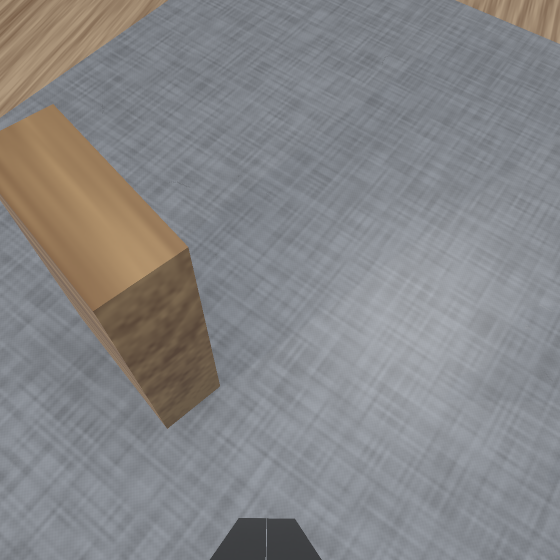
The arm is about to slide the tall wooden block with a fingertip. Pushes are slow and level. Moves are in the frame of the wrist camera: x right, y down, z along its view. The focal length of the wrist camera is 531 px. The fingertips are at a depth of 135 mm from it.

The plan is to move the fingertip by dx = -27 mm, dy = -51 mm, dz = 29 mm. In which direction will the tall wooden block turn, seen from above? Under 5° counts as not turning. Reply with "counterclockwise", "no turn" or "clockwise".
counterclockwise

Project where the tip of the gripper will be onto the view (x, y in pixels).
(180, 316)
